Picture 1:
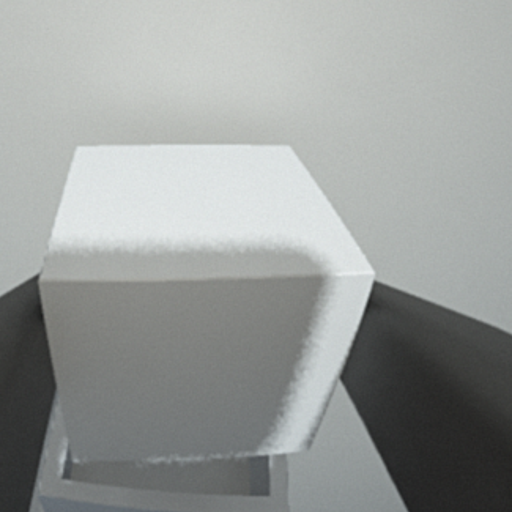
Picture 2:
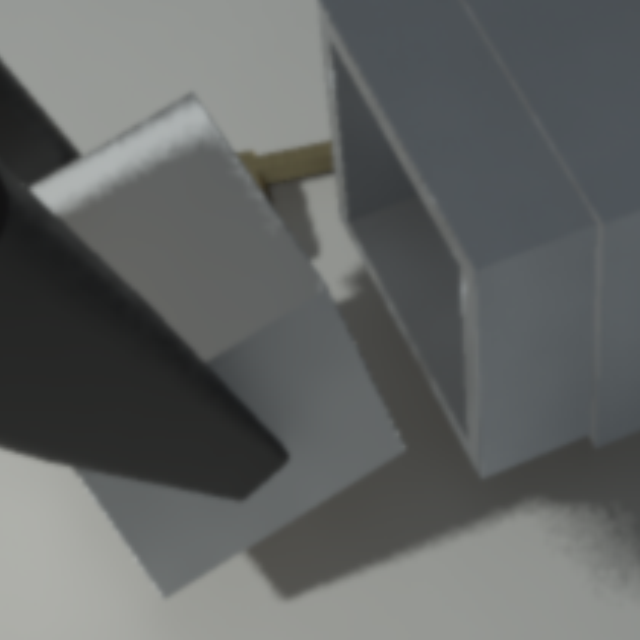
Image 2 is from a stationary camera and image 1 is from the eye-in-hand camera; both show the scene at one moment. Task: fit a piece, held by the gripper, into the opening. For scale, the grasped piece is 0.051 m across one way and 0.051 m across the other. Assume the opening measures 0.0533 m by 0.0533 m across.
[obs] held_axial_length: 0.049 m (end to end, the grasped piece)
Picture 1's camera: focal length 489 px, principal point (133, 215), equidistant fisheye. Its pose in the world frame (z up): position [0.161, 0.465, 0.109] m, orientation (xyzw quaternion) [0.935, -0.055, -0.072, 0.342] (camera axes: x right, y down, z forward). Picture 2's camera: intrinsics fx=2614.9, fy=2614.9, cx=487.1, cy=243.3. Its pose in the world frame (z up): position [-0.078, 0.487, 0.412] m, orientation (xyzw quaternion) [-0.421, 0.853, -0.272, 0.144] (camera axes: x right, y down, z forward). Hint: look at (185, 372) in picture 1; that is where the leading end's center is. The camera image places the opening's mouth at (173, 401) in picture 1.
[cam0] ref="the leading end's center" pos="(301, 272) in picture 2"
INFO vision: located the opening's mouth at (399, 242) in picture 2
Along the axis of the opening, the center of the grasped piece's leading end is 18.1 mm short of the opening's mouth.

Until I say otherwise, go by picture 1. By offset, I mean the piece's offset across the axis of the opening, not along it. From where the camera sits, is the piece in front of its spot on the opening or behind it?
in front
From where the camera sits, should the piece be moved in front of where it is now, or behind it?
behind
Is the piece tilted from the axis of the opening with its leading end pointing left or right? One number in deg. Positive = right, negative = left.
+7
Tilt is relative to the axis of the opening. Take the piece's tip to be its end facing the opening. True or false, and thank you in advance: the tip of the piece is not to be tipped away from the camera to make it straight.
False
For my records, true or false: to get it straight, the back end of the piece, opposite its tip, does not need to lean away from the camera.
True
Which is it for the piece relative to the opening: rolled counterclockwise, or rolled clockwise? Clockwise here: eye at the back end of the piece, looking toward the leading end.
counterclockwise
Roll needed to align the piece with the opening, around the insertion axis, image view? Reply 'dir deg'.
cw 5
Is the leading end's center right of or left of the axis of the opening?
right
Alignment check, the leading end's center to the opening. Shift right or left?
left
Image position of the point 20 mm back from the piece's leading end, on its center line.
(189, 312)
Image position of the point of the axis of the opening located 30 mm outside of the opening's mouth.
(189, 341)
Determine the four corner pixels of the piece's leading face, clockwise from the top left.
(89, 306), (265, 303), (308, 451), (72, 460)
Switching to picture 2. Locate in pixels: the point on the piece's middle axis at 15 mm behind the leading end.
(226, 317)
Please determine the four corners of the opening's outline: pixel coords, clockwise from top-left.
(329, 37), (460, 266), (467, 441), (348, 222)
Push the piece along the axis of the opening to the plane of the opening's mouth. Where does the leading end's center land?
(397, 235)
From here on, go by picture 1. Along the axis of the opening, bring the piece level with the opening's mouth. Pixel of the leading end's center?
(176, 405)
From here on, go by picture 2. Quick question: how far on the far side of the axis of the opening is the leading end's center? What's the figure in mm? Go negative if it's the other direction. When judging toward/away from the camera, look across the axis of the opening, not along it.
-0.6
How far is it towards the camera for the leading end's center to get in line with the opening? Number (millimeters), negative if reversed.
-0.6
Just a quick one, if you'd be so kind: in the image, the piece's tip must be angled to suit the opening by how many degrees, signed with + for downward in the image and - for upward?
+10°
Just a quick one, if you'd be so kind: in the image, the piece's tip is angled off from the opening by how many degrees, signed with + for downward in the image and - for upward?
-10°
